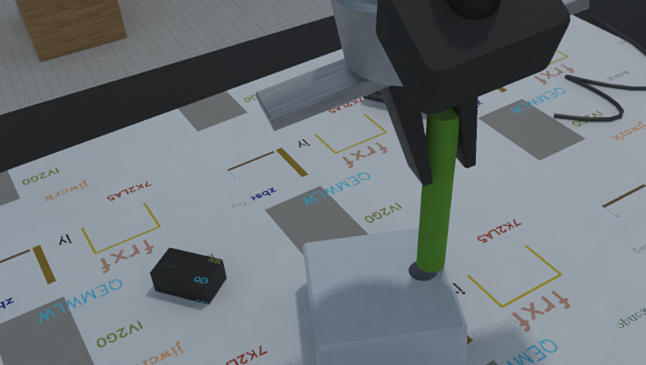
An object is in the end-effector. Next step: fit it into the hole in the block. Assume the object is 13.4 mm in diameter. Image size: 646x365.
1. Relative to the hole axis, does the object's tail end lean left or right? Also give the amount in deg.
3.3° right
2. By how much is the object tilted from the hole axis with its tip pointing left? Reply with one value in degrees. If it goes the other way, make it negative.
3.3
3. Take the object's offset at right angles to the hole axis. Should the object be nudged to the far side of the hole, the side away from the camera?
No
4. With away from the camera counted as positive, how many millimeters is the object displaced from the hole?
3 mm
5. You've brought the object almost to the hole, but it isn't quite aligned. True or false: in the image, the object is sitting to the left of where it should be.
False
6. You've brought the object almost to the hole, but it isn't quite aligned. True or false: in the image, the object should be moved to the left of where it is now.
True
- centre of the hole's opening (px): (423, 270)
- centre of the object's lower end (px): (430, 262)
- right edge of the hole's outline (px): (437, 270)
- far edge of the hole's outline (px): (423, 260)
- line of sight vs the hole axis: 44.8°
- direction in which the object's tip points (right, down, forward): [0.03, 0.77, 0.64]
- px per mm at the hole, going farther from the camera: 1.5
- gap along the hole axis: 2 mm
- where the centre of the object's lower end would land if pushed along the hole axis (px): (430, 265)
